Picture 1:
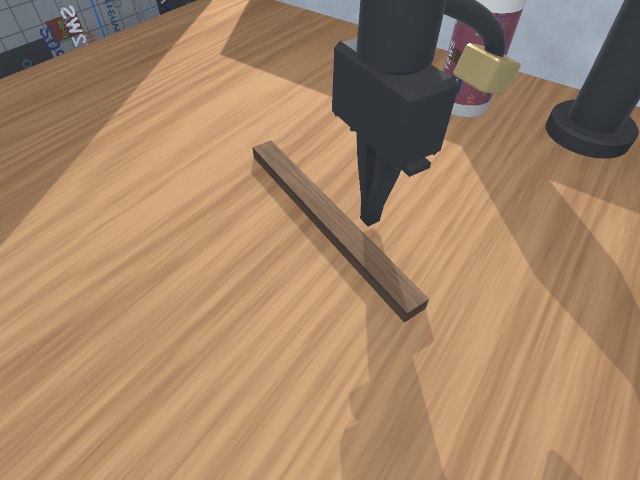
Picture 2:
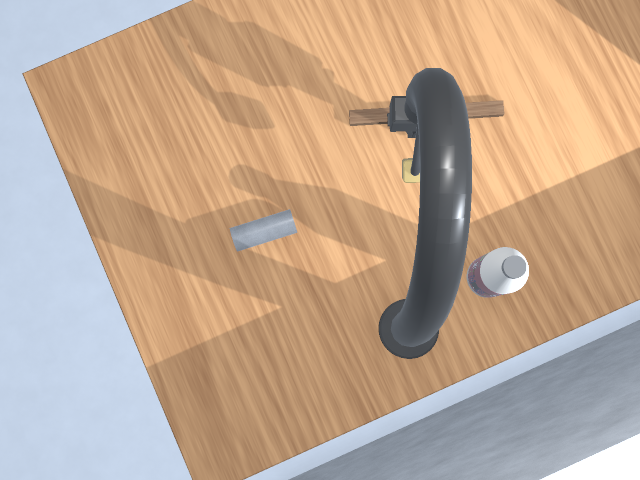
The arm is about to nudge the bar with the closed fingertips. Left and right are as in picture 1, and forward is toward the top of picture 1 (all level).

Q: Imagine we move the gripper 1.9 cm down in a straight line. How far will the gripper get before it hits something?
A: About 0.7 cm
